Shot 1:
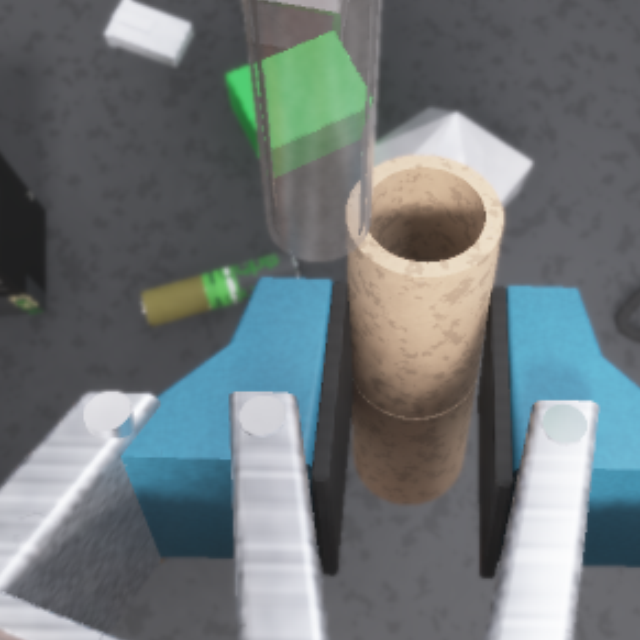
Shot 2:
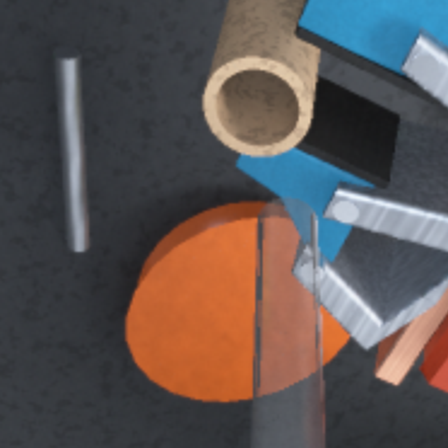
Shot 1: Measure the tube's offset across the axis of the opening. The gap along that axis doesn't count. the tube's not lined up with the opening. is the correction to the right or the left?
to the right
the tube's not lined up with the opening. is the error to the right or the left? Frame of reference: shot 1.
to the left
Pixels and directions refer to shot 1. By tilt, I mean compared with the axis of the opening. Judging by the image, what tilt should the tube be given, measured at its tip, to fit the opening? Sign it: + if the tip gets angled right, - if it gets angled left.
2°
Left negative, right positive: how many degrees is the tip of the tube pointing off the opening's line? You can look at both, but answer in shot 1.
-2°
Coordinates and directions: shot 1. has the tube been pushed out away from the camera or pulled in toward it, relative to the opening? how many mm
pulled in toward the camera, 9.6 mm
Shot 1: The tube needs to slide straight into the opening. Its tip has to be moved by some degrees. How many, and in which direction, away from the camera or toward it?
5 degrees, toward the camera.
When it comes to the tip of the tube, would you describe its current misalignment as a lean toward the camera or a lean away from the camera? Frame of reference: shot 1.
Away
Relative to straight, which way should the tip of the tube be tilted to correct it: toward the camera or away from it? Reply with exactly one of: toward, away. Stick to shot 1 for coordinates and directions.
toward
